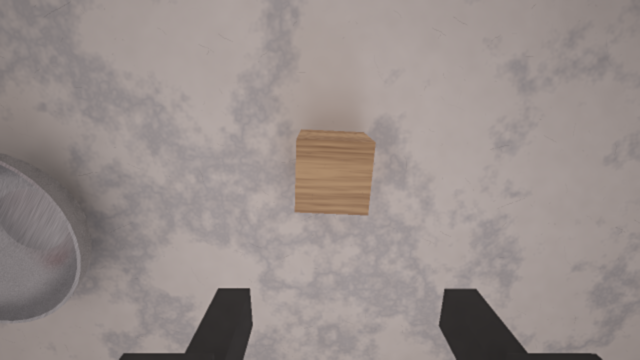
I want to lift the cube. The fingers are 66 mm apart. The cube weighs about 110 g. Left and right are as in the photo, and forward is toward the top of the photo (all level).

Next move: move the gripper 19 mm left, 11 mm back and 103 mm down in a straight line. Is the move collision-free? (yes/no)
yes
